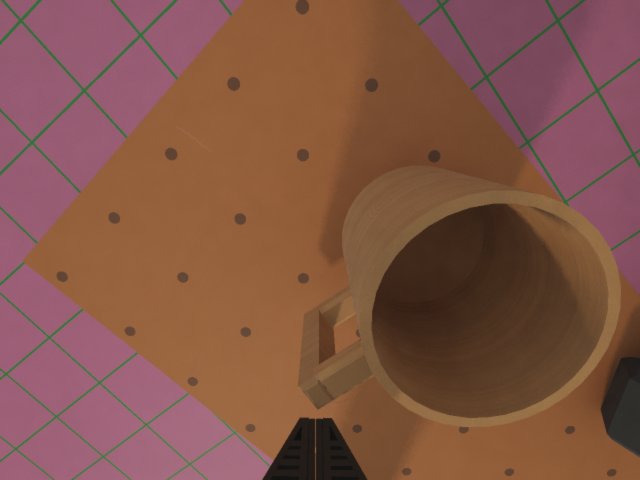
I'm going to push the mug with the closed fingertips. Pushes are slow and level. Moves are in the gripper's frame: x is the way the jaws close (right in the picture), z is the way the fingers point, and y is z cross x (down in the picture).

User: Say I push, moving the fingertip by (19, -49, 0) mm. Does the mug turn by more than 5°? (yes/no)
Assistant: yes
